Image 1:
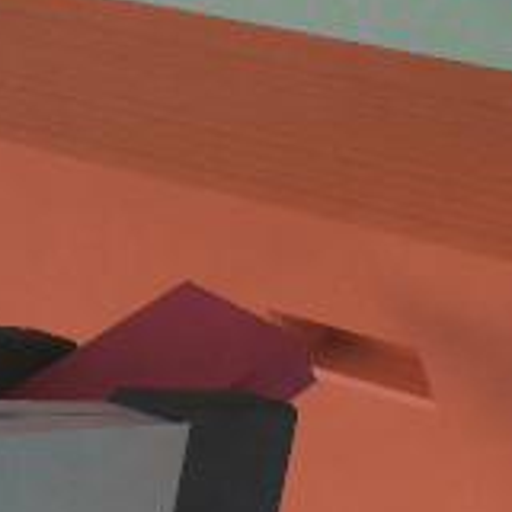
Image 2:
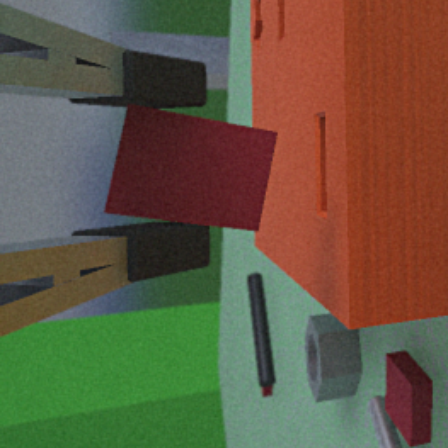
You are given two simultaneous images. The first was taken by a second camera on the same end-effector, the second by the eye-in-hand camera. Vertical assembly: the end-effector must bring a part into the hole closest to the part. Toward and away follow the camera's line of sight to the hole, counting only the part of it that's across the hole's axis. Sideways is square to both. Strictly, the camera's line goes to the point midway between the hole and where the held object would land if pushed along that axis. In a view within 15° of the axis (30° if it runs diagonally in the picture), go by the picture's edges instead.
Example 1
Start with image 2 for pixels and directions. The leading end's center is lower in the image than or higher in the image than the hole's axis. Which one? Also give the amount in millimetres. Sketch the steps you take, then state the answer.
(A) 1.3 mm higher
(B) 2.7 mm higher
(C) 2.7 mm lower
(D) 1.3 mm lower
Leading end at (265,181), hole at (320,164)
Gap along the axis ≈ 12.1 mm
Pushed straight in, it lands at (339,178)
Its miss has a component of 14.6 px toward the bottom of the picture
Scale that way ≈ 5.38 px/mm
Offset = 14.6 / 5.38 = 2.7 mm
Answer: C
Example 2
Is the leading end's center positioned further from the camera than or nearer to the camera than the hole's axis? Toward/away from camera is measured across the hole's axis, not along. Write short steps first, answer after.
Image 2: leading end at (265,181), hole at (320,164)
Image 1: leading end at (251,329), hole at (352,360)
Let g be the gap along the axis, d the offset away from image 2's camera, and s the offset downward in image 2
s ≈ 2.7 mm
In image 2 it looks 8.8 mm out along the axis: 0.98 g + 0.2 d = 8.8
In image 1 it looks -8.8 mm across the axis (right is positive): 0.7 d + 0.71 s = -8.8
Solving: g = 12.1 mm, d = -15.3 mm
Answer: nearer
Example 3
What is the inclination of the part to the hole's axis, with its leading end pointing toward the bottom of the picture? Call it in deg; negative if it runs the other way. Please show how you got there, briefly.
Leading end at (265,181)
20 mm back along its center line: (127,159)
If it were straight, that would be at (124,185)
The difference has a component of 26.3 px toward the top of the picture
At about 6.57 px/mm, that's 26.3 / 6.57 = 4.0 mm
Its tail end leans asin(4.0 / 20) = 12° that way, so its leading end points toward the bottom of the picture
Answer: 12
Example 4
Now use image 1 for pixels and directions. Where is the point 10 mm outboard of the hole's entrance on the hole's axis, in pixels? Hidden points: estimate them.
(296,419)
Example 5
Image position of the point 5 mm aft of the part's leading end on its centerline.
(209,358)
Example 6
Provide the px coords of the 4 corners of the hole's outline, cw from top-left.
(273,315), (413,353), (430,406), (295,367)
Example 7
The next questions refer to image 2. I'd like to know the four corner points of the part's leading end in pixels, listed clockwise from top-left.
(272,133), (278,132), (258,231), (253,228)
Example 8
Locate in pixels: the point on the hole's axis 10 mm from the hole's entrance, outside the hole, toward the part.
(265,165)
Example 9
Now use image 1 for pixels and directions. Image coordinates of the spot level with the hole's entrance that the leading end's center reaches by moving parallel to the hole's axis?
(329,257)
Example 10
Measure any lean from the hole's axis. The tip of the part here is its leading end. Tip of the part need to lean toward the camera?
No
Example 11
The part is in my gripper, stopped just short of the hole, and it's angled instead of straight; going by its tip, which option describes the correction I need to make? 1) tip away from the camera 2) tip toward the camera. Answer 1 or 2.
1
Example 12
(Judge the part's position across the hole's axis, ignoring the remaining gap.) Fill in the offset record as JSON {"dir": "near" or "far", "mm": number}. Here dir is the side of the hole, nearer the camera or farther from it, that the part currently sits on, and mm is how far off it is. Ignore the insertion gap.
{"dir": "near", "mm": 12.4}
